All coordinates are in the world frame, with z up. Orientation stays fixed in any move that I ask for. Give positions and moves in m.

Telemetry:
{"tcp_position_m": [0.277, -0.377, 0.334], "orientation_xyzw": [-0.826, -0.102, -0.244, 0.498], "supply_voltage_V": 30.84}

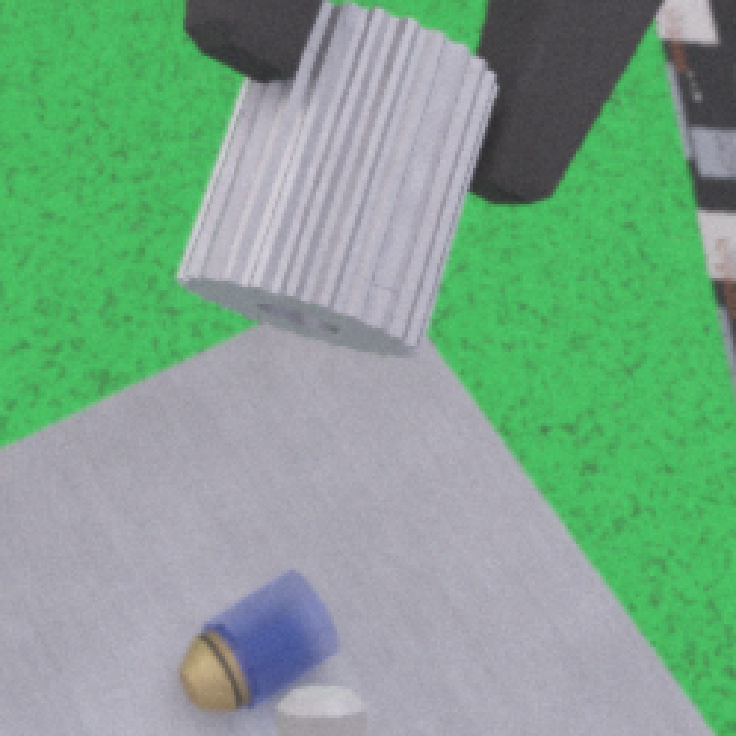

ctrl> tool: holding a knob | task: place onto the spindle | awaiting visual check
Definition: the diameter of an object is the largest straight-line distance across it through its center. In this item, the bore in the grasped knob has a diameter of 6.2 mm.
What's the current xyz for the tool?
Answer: [0.277, -0.377, 0.334]

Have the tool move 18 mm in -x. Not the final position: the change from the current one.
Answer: [-0.018, 0.000, 0.000]
